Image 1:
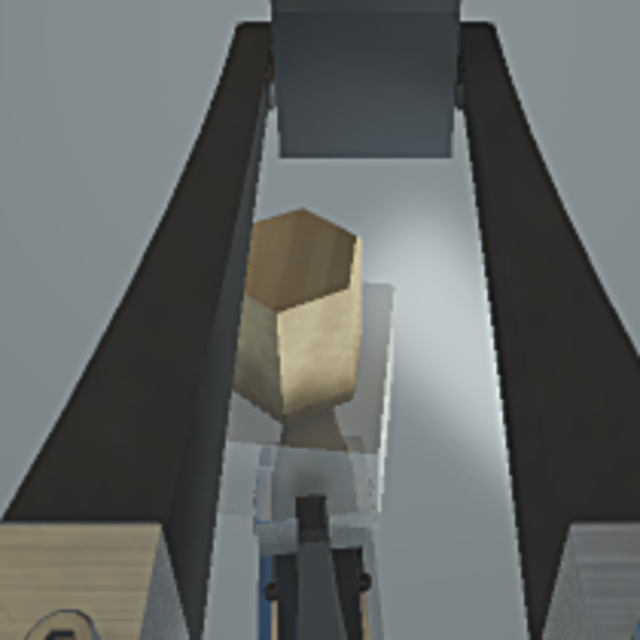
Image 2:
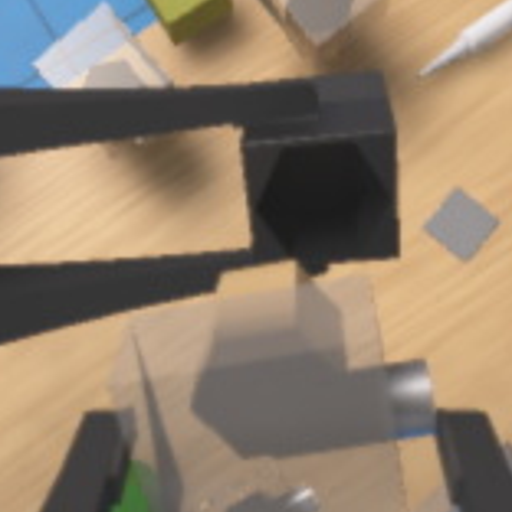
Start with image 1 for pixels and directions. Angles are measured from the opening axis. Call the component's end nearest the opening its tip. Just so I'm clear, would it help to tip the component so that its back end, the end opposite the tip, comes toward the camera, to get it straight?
Yes
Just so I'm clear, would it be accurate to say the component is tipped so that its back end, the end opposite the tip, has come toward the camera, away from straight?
No
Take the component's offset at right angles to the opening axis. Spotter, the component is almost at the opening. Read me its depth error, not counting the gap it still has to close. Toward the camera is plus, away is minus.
+10 mm
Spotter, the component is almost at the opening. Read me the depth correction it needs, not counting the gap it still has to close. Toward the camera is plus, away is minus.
-10 mm
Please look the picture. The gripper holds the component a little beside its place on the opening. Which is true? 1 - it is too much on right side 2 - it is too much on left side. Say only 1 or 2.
2
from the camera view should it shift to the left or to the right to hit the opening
to the right
